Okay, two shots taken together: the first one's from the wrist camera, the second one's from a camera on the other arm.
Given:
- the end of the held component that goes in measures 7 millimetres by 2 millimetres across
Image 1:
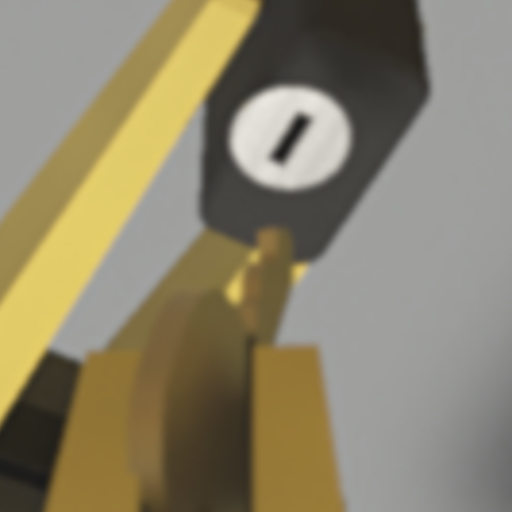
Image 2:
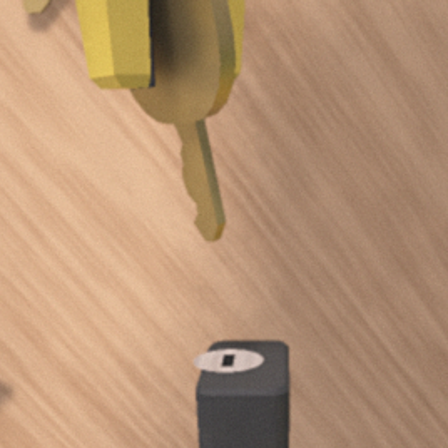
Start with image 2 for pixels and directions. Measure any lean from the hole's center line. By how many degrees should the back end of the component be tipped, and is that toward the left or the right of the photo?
10°, toward the right.
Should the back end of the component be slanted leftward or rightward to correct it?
It should be slanted rightward.
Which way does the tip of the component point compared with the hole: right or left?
Right
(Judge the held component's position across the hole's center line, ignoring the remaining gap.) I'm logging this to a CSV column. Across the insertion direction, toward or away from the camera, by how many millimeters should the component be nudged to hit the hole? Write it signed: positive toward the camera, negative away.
1
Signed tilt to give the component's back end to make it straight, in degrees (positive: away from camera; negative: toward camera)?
+5°
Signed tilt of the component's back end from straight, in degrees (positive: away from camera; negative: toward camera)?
-5°
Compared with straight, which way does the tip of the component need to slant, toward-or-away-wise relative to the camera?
Toward the camera
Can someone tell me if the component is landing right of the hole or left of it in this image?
It's landing left of it.
